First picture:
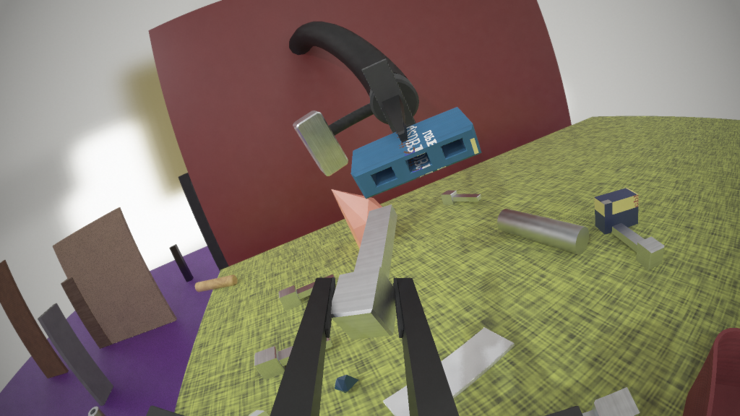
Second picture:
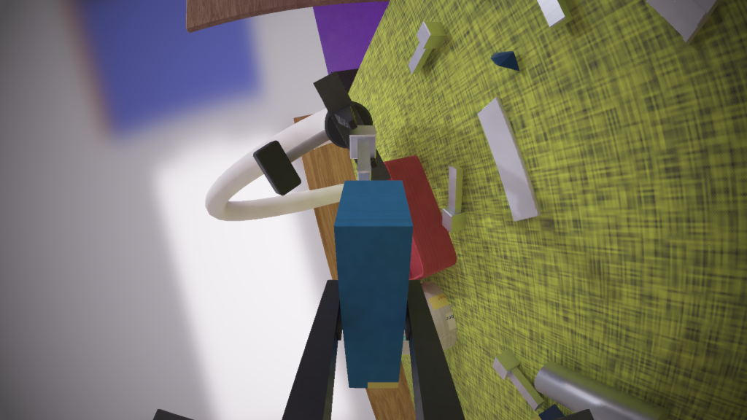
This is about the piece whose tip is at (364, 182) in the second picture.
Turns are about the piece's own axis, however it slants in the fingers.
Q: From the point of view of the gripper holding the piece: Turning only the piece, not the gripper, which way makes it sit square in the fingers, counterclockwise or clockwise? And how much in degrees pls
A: 27° clockwise

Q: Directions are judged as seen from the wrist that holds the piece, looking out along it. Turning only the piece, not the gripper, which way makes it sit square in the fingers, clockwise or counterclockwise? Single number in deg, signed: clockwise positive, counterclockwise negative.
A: 27

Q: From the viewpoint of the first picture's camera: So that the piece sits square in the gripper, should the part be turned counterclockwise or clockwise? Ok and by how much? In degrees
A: 27° clockwise

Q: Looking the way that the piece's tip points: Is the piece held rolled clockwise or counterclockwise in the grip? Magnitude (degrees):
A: 27° counterclockwise
